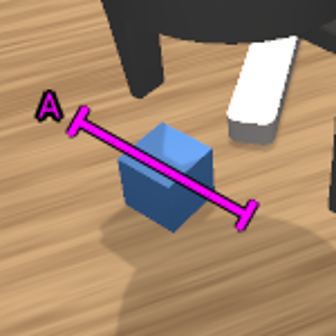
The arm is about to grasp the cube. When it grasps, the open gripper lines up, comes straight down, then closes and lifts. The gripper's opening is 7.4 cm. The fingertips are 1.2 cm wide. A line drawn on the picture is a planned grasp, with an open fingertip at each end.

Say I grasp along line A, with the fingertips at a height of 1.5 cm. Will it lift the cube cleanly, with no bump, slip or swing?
Yes
